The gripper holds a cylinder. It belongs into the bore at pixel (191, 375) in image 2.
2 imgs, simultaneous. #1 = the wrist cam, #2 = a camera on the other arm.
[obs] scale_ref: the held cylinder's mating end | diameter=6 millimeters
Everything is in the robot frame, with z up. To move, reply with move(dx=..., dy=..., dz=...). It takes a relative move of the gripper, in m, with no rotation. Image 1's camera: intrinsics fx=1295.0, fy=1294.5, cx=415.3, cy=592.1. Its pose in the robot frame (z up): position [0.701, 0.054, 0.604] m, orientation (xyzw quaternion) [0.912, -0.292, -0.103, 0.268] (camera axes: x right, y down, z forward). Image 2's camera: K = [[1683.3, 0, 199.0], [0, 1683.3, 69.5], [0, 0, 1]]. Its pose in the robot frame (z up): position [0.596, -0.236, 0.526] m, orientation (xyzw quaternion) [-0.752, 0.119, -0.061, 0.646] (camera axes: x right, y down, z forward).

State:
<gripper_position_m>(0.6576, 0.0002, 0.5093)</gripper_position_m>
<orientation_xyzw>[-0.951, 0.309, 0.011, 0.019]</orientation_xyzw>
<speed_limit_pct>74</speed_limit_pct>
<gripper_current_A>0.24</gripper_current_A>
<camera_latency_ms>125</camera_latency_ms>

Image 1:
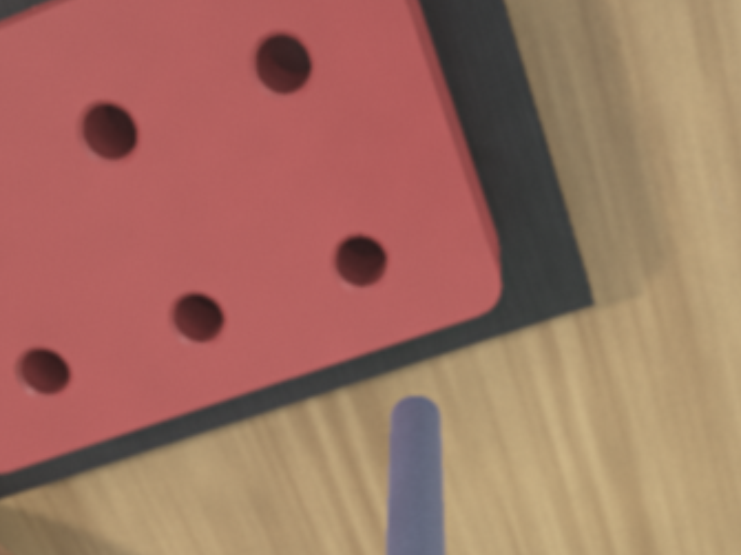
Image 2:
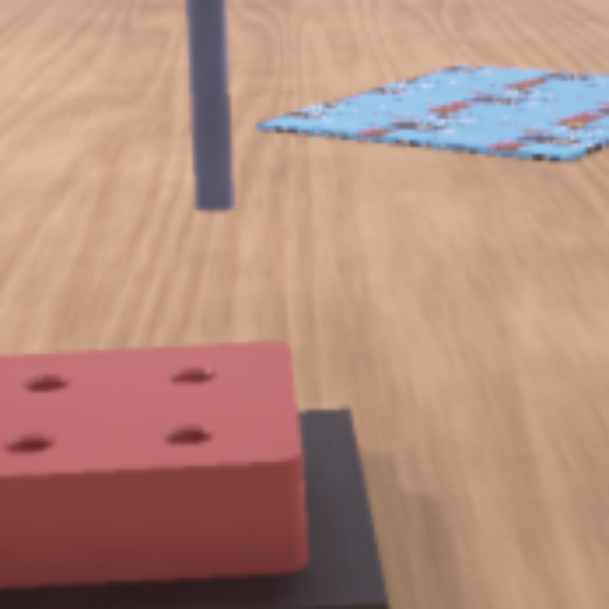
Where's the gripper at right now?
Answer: (0.6576, 0.0002, 0.5093)
